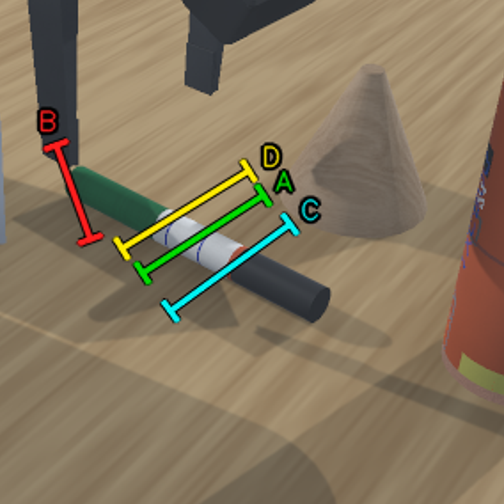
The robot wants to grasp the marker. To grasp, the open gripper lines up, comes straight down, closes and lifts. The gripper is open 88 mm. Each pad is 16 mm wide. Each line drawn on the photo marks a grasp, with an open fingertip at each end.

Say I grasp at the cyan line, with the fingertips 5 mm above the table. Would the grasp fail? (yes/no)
no
